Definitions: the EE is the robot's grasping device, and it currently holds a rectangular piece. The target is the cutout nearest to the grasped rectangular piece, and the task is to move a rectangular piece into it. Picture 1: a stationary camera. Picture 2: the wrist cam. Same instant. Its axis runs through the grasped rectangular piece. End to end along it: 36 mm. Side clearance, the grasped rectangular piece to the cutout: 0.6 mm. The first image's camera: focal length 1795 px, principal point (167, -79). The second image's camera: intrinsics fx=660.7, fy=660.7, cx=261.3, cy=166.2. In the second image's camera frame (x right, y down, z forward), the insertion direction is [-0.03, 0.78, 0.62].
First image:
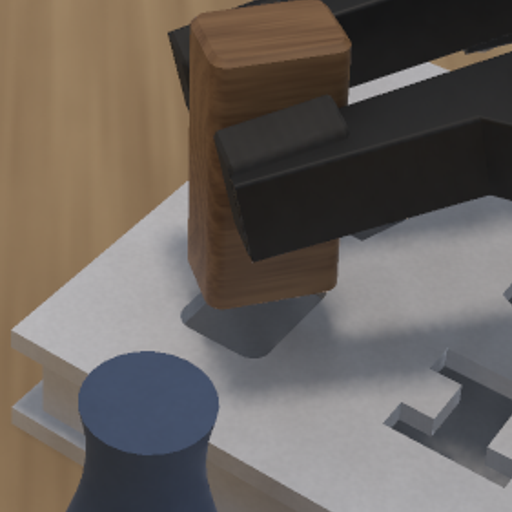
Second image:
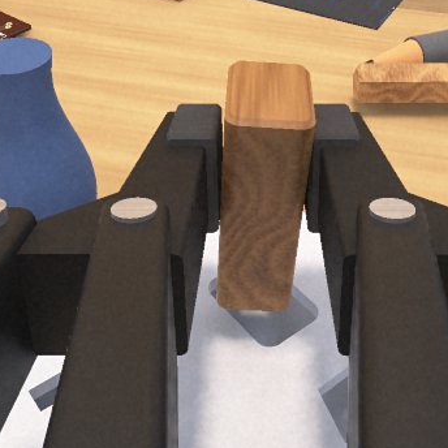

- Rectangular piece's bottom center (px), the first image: (261, 274)
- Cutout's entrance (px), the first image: (254, 302)
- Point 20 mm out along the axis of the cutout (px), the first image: (265, 177)
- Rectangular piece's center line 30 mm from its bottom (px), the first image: (268, 72)
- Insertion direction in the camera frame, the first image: [-0.04, 0.87, 0.50]
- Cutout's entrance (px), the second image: (262, 299)
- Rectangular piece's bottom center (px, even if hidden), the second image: (253, 274)
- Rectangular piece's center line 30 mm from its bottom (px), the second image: (266, 126)
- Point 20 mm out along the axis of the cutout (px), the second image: (266, 214)
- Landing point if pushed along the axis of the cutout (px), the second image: (252, 298)
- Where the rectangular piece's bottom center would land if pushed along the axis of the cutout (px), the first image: (258, 311)
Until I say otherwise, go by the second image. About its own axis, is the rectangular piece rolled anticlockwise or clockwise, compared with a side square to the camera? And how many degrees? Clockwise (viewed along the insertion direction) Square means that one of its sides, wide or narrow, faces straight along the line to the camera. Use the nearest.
Anticlockwise, 3.2 deg
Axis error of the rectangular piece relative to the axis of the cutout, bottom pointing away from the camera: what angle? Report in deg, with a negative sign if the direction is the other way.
-1.7
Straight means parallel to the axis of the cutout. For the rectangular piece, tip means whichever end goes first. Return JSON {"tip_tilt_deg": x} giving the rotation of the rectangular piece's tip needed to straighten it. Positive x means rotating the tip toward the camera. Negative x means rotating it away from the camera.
{"tip_tilt_deg": -1.7}
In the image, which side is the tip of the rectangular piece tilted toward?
Left
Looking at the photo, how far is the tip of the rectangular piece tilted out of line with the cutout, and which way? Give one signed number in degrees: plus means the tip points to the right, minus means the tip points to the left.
-2.1°
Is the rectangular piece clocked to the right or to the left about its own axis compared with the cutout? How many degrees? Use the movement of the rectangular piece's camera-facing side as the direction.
Left, 39.5 deg
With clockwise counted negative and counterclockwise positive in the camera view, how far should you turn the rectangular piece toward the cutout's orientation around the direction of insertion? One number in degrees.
+39.5°
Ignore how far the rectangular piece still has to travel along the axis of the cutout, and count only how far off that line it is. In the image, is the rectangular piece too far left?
Yes
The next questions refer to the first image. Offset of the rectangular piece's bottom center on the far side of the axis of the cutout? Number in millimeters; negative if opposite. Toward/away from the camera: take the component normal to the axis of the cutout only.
-2
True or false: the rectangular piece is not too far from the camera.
True
